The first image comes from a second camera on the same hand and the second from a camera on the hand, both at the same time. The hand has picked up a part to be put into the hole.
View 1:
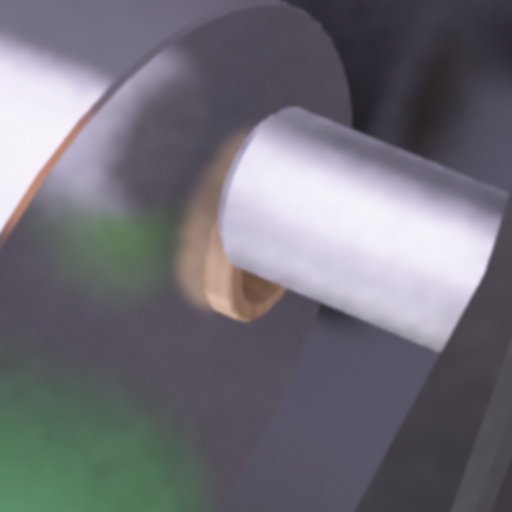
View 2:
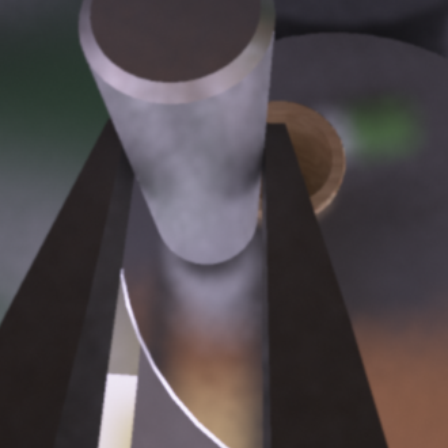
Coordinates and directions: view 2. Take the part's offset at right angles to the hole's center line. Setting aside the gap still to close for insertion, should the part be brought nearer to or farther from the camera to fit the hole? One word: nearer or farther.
farther

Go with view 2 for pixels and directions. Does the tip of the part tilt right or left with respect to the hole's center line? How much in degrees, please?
0°

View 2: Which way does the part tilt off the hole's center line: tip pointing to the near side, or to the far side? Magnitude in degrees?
Far side, 1°

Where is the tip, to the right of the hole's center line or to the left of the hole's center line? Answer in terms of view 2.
Left

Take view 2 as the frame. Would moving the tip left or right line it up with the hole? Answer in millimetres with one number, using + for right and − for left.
16.0

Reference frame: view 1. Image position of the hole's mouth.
[281, 235]

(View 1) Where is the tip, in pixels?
[259, 184]

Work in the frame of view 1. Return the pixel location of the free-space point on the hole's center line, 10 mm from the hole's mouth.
[341, 260]

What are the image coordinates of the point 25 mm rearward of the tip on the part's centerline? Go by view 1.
[437, 257]

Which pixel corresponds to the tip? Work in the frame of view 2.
[206, 214]

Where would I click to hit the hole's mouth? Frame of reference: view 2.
[281, 155]

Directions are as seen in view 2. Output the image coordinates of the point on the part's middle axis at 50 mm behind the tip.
[191, 116]

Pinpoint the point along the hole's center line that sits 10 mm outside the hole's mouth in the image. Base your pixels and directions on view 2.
[284, 137]

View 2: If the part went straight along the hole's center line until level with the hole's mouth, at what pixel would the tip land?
[207, 218]

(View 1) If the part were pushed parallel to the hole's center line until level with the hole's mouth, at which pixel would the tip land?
[239, 175]
